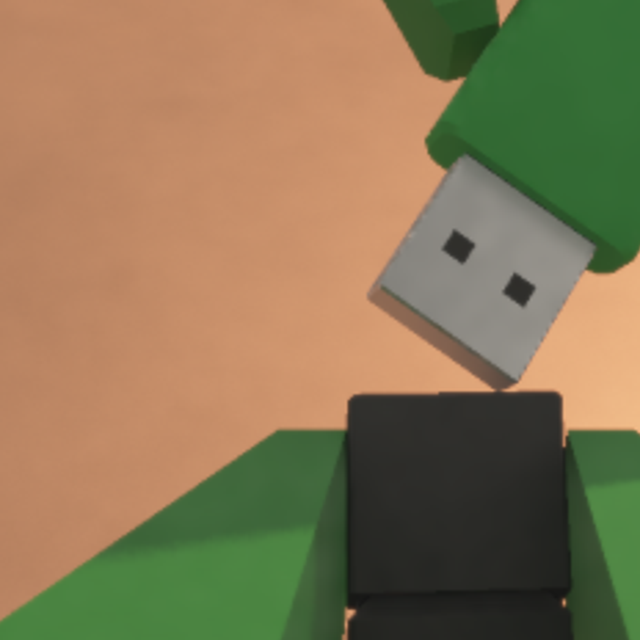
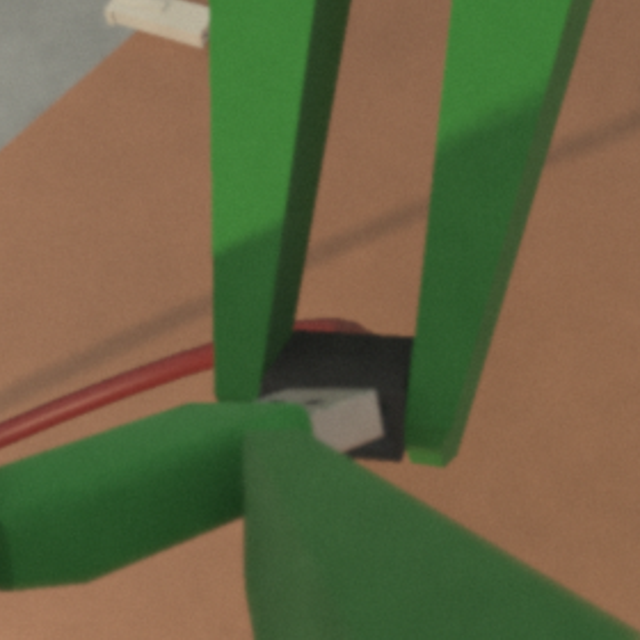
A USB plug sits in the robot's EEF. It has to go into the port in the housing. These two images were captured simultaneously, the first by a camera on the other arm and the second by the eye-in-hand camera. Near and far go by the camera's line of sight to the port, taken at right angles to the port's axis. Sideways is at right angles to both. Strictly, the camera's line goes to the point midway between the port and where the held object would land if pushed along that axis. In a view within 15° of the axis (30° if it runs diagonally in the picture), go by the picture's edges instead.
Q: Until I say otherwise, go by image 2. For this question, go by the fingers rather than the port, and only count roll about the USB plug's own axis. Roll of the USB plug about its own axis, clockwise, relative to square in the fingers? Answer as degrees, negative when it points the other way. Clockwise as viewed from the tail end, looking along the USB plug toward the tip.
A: -15
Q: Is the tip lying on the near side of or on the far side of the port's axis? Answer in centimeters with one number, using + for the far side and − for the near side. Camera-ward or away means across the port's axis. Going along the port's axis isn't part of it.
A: -0.25
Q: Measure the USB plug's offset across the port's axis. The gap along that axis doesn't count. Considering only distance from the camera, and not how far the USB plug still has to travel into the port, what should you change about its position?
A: Move it farther from the camera
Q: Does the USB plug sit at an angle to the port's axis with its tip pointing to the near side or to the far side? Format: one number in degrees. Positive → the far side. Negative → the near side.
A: -16
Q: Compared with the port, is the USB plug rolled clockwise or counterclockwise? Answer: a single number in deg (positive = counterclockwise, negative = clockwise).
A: 13
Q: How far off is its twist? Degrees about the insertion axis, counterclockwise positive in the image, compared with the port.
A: +13
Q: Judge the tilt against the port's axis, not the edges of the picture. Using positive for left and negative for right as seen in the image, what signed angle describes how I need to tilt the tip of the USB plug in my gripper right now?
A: 29°
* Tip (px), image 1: x=439, y=341
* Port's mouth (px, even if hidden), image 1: x=452, y=403
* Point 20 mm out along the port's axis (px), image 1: x=445, y=136
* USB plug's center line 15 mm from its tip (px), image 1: x=544, y=172
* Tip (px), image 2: x=334, y=411
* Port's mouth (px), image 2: x=330, y=422
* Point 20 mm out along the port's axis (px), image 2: x=300, y=489
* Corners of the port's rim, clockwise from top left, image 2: x=270, y=394, x=390, y=403, x=390, y=451, x=270, y=441
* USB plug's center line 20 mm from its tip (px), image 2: x=192, y=464
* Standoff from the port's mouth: 0.38 cm
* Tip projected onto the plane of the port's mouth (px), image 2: x=339, y=400
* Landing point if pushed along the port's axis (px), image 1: x=440, y=395
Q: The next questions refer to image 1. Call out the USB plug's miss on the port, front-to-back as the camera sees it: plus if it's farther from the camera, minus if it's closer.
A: -2.4 mm
